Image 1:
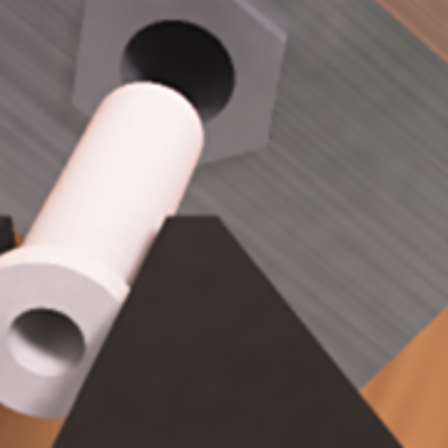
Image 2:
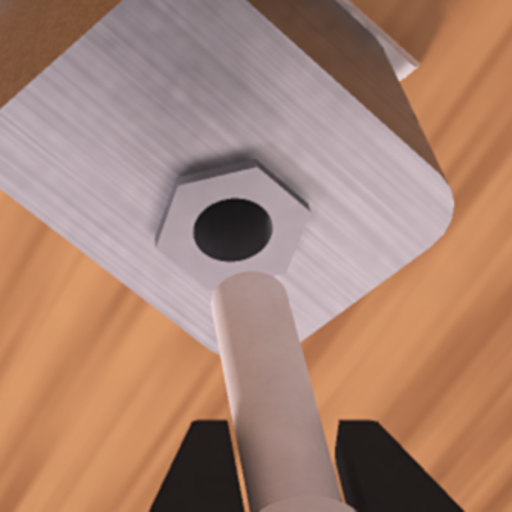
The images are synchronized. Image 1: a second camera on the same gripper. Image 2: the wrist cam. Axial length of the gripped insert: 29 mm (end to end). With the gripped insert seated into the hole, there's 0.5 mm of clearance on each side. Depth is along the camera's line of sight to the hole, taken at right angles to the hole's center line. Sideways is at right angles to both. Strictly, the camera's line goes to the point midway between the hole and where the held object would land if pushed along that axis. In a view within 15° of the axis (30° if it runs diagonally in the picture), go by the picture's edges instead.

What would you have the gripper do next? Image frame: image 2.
It's lined up and straight, so slide it straight in.
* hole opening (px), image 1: (177, 73)
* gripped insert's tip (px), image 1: (148, 133)
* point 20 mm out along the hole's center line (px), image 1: (120, 192)
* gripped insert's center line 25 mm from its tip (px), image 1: (61, 310)
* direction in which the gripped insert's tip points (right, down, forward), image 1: [0.00, -0.46, 0.89]
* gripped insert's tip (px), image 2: (249, 301)
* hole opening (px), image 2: (232, 230)
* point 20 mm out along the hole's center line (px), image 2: (264, 375)
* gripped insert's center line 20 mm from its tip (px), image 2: (287, 471)
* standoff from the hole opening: 10.6 mm
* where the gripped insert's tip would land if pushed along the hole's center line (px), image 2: (233, 229)
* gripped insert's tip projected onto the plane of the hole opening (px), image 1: (176, 74)
